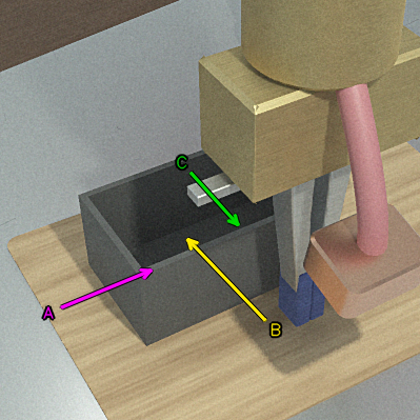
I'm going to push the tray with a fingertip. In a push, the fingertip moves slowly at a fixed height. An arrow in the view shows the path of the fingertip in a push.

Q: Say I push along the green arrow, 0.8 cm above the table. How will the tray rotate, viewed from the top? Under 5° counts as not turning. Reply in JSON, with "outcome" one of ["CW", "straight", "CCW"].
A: {"outcome": "CW"}
